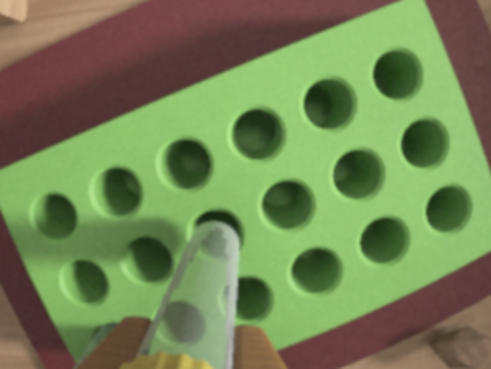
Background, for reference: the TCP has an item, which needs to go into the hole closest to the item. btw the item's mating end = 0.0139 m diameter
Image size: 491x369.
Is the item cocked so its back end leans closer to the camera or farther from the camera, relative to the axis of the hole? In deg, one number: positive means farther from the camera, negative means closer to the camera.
0

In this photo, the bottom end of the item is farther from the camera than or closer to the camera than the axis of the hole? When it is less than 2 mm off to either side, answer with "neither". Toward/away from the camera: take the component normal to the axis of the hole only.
neither
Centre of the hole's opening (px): (215, 235)
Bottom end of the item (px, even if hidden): (214, 244)
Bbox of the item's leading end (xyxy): [192, 223, 236, 265]
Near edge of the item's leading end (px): (219, 223)
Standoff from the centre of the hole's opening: 9.4 mm
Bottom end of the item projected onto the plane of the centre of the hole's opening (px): (216, 236)
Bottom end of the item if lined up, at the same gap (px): (213, 243)
